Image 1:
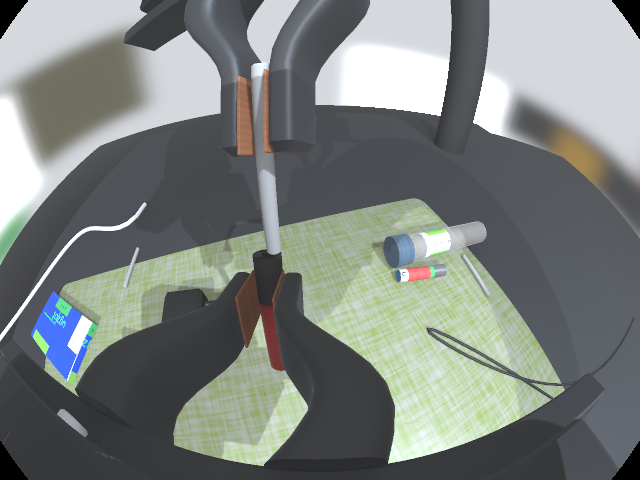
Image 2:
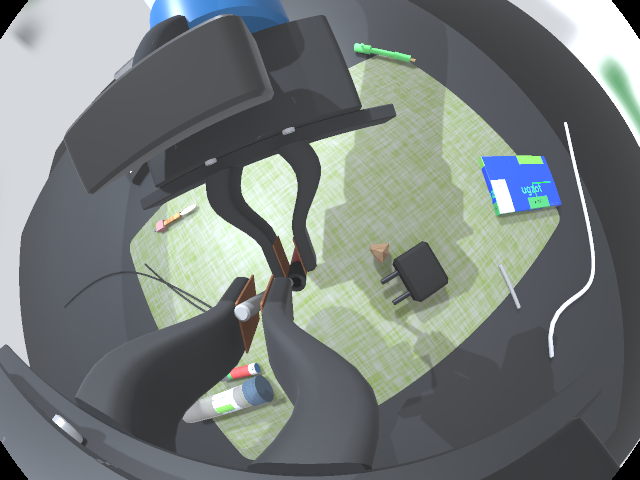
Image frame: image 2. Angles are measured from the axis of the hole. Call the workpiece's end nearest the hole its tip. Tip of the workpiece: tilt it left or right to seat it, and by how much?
Left by 11°
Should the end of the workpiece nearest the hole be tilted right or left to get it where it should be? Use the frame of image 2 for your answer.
left
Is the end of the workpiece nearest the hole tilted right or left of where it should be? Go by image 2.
right
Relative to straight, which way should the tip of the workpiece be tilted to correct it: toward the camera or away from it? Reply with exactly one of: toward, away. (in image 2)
toward
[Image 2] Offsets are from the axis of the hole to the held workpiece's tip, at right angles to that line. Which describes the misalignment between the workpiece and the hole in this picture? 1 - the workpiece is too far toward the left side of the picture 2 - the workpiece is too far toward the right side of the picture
1
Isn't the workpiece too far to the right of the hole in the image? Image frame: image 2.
No
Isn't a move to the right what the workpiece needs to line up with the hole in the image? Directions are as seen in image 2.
Yes
